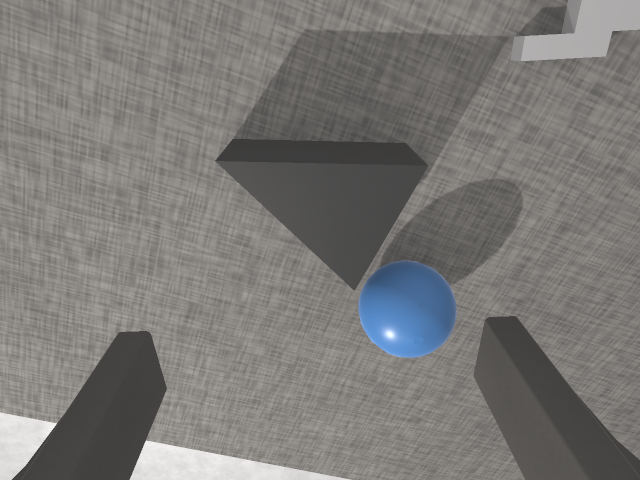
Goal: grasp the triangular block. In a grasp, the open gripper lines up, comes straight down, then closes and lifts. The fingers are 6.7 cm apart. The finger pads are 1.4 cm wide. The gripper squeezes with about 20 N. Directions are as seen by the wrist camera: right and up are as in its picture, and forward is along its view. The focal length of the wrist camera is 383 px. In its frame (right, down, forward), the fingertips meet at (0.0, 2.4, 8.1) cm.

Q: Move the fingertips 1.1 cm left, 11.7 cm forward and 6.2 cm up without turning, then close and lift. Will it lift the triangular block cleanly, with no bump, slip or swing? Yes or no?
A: No
